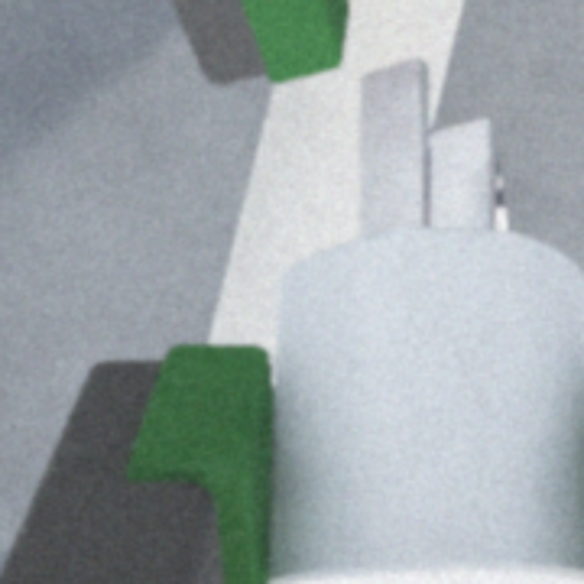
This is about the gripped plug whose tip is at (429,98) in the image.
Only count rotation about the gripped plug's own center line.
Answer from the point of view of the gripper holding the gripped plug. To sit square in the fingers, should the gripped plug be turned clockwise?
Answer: yes

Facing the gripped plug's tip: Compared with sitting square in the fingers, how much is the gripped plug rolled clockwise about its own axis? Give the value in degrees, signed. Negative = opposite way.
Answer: 31
